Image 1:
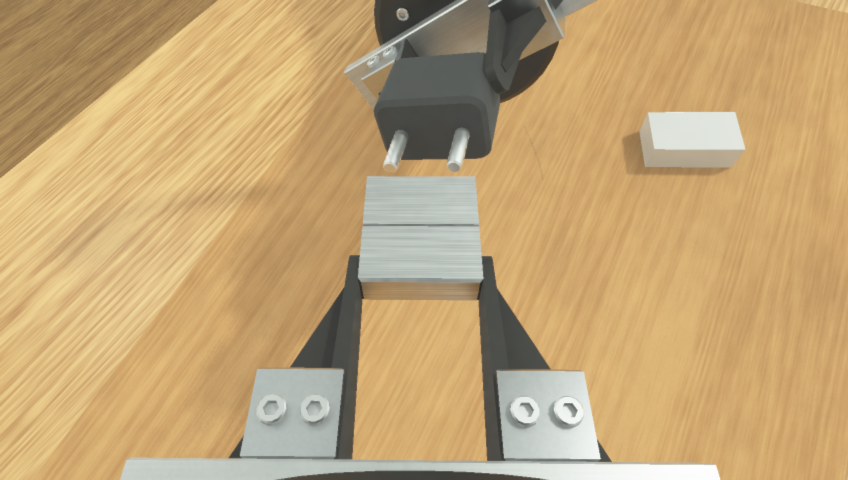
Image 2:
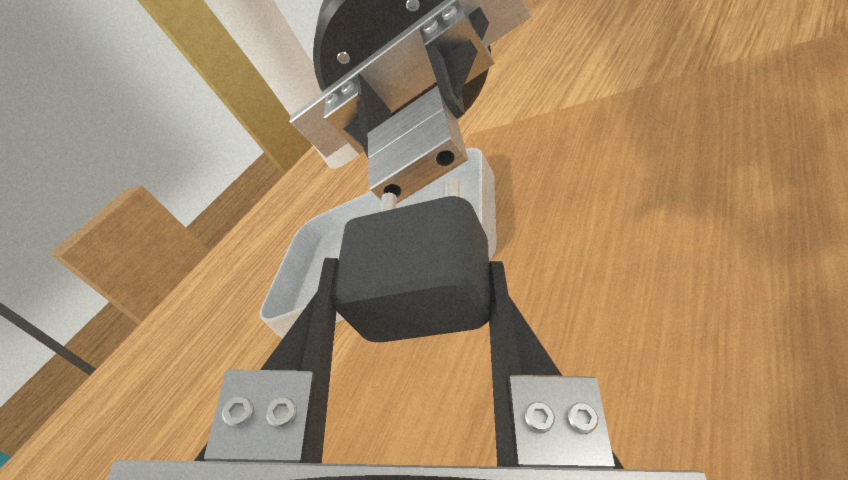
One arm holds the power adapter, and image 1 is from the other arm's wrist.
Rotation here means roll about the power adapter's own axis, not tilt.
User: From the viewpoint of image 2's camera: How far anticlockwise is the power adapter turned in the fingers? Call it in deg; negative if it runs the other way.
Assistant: 23
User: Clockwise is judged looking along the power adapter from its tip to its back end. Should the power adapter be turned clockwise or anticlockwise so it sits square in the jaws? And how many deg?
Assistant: 23° anticlockwise
